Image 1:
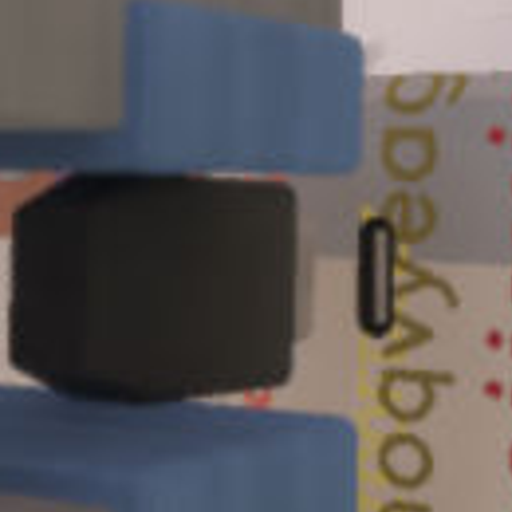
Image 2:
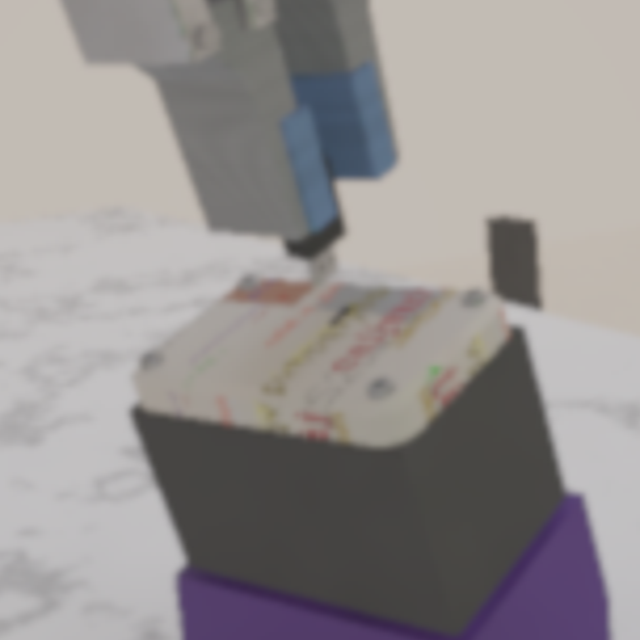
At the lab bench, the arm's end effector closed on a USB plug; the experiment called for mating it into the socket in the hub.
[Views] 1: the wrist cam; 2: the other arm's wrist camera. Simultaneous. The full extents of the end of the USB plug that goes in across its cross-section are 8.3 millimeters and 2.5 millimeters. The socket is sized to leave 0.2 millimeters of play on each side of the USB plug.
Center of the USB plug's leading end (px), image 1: [299, 281]
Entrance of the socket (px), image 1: [375, 277]
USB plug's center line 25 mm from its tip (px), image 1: [89, 287]
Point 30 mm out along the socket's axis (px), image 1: [137, 298]
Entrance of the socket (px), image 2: [342, 315]
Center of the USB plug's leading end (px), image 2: [325, 277]
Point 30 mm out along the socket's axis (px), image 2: [301, 181]
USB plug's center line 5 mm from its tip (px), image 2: [320, 255]
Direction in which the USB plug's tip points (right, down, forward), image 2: [0.24, 0.90, 0.37]
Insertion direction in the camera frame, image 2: [0.28, 0.88, 0.37]
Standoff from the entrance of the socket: 8.6 mm
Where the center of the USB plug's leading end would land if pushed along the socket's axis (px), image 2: [337, 314]
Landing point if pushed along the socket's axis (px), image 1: [358, 276]

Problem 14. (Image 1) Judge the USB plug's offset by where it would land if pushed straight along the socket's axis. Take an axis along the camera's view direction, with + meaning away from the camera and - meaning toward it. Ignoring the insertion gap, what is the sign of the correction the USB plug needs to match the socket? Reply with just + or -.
-

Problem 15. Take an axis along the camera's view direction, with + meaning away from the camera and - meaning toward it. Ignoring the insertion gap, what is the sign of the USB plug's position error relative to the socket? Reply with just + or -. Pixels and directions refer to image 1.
+

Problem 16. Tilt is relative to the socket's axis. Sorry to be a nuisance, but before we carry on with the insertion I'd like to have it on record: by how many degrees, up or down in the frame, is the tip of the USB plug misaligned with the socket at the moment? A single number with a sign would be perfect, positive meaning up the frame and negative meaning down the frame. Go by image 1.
-2°

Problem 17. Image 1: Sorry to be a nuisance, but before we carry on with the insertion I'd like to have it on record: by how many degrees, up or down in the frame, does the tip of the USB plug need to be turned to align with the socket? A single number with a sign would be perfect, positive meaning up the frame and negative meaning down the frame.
+2°
